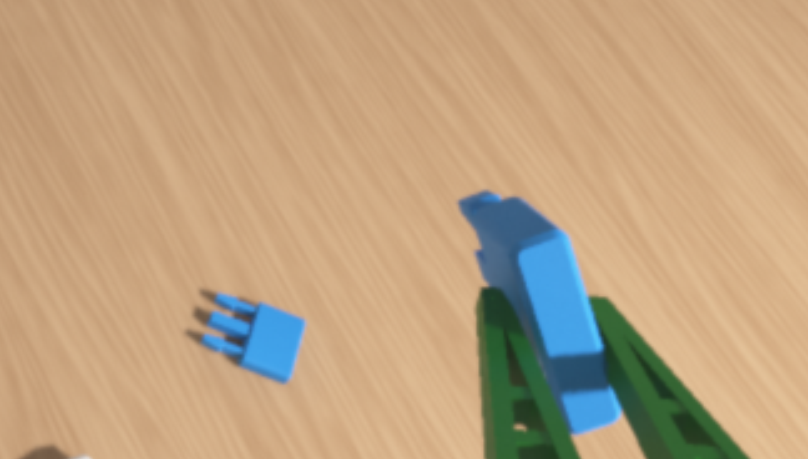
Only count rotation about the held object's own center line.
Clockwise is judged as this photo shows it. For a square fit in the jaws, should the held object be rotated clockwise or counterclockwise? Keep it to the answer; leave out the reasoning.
Clockwise
